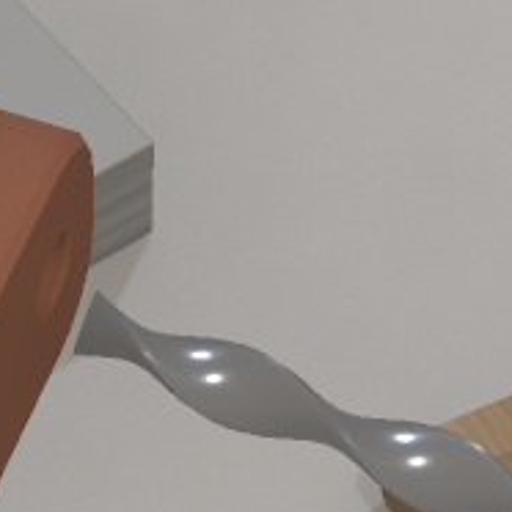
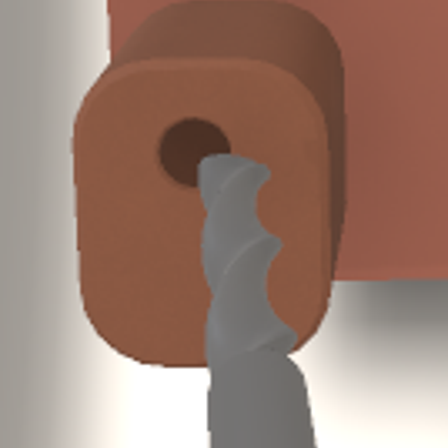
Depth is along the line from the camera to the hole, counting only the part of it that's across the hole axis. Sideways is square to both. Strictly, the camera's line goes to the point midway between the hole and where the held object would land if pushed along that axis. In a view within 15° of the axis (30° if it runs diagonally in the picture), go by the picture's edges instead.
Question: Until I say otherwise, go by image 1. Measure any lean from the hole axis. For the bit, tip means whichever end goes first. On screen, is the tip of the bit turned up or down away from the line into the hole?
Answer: up
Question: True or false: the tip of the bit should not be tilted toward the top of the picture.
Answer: True
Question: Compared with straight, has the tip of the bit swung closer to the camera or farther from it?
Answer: closer
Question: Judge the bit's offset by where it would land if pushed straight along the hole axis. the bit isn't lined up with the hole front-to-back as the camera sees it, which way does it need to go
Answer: forward, toward the camera
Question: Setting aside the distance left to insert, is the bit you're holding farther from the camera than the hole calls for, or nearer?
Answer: Farther
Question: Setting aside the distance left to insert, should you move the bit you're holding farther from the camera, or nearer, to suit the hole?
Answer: Nearer
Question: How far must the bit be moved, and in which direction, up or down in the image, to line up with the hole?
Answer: 3.9 mm up
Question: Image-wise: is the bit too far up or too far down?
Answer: Too far down
